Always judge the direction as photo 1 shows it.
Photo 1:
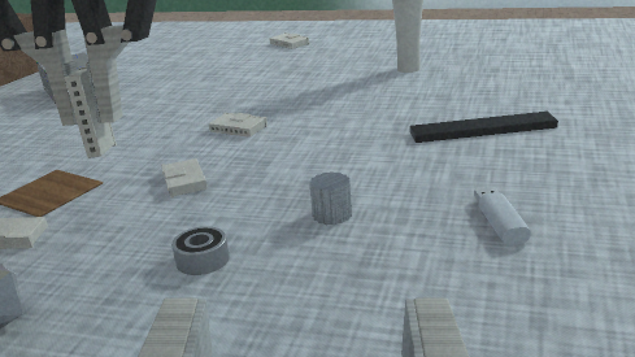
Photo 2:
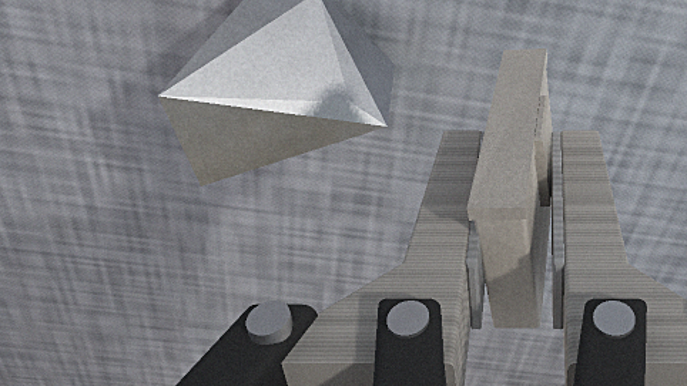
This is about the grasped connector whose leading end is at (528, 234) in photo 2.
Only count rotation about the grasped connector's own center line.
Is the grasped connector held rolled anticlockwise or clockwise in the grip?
anticlockwise
